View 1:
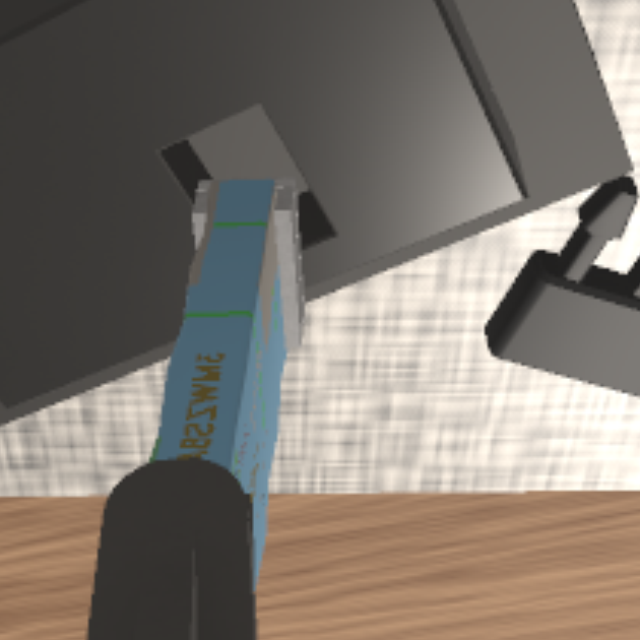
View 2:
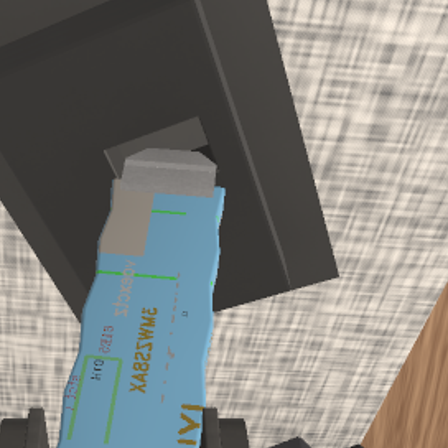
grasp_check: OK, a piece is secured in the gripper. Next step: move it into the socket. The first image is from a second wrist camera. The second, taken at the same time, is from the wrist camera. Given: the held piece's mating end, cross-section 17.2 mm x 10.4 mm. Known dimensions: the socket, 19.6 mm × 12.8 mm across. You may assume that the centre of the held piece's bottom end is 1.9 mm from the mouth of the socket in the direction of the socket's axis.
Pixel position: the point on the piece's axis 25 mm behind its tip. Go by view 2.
[159, 249]
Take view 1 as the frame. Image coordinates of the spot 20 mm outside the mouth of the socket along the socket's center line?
[251, 307]
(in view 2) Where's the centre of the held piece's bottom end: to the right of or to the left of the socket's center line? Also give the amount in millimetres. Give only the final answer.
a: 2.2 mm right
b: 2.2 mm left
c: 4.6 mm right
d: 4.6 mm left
a
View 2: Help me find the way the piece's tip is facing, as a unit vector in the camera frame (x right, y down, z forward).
[0.13, -0.79, 0.60]
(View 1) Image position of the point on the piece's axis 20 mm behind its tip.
[242, 314]
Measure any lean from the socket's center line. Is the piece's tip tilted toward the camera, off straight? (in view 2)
Yes.
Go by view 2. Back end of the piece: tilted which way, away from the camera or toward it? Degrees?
Away from the camera, 5°
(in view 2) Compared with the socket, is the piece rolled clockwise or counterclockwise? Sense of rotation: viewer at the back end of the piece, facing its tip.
clockwise
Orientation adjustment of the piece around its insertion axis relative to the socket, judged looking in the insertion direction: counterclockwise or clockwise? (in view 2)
counterclockwise
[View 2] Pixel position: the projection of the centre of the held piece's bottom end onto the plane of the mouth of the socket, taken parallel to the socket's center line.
[172, 157]
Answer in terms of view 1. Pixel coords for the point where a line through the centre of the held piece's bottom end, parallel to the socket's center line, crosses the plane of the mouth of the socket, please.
[258, 208]
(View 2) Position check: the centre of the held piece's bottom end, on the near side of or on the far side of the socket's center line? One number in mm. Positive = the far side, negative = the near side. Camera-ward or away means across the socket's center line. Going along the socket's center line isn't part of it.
-0.7
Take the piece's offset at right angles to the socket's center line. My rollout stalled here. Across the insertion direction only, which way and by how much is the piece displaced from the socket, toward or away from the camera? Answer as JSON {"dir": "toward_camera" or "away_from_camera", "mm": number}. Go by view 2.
{"dir": "toward_camera", "mm": 0.7}
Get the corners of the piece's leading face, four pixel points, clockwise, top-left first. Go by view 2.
[148, 147], [199, 151], [197, 176], [148, 172]
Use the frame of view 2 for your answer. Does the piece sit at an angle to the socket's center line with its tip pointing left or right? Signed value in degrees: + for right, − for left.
8
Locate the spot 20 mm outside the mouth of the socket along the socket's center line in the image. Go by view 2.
[165, 221]
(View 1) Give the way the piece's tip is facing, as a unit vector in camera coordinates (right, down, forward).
[0.10, -0.65, 0.75]
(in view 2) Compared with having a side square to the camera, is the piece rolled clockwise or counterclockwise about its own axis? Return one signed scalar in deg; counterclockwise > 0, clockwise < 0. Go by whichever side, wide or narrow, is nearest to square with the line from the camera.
5
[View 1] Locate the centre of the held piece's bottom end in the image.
[259, 218]
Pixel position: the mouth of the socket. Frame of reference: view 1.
[249, 194]
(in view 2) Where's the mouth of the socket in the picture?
[162, 160]
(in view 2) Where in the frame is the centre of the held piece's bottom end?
[173, 162]
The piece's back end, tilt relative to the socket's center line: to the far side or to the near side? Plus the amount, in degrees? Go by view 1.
near side, 7°
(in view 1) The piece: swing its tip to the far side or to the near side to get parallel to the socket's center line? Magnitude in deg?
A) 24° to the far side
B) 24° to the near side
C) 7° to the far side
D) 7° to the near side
D
